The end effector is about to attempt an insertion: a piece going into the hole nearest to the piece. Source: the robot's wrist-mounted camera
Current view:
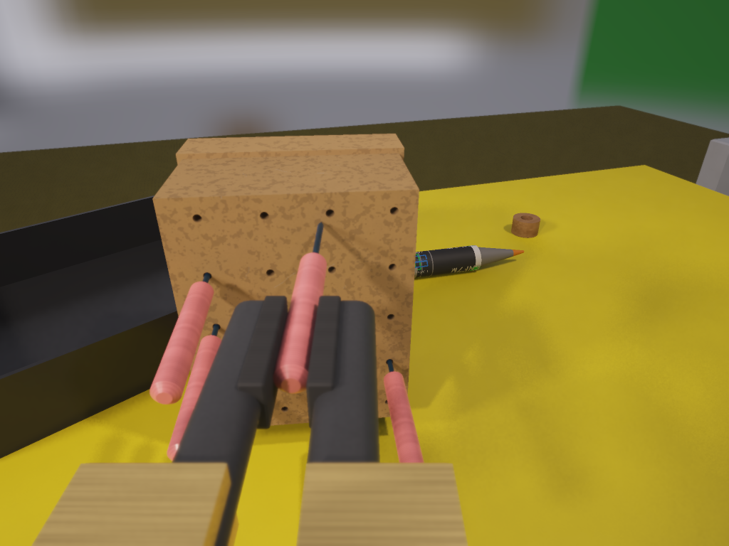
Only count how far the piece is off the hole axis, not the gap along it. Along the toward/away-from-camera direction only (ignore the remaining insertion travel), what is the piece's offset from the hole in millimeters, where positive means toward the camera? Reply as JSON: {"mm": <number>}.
{"mm": -3.0}
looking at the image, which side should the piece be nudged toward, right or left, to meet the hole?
right
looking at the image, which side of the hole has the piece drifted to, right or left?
left
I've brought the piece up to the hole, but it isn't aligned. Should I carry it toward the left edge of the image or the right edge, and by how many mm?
The right edge, 3.3 mm
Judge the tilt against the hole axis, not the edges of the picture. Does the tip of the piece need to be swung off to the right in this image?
No.
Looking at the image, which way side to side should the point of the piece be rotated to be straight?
Left
